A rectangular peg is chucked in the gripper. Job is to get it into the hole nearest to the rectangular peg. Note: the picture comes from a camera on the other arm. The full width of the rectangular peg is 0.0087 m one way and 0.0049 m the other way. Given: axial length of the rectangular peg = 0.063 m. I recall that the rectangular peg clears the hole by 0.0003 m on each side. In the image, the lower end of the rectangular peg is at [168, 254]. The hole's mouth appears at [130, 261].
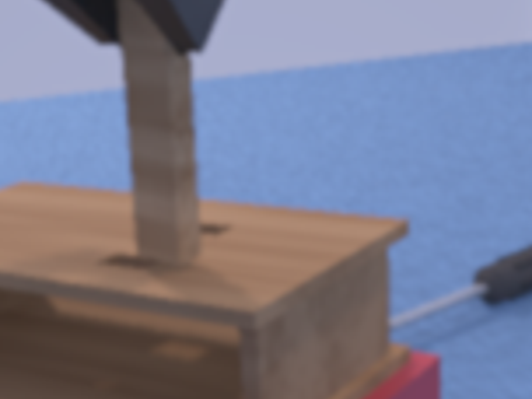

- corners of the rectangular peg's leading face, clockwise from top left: [136, 254], [158, 244], [201, 255], [179, 265]
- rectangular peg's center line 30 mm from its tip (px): [156, 51]
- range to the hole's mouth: 17.8 cm
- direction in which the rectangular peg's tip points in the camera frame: [0.04, 0.91, 0.40]
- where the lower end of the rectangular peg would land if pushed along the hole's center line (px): [169, 263]
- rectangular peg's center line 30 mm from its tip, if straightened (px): [151, 50]

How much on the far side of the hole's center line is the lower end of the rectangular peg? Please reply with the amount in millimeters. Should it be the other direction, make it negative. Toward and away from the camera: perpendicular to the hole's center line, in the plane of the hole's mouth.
-3.0

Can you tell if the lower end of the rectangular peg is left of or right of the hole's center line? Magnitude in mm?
right, 5.8 mm

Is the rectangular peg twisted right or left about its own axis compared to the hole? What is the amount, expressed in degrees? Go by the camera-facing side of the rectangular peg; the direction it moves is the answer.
Unclear from this view: probably between 22° left and 7° right. I'd look again from closer, or from another side.

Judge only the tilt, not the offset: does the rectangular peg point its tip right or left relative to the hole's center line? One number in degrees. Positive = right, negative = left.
-1
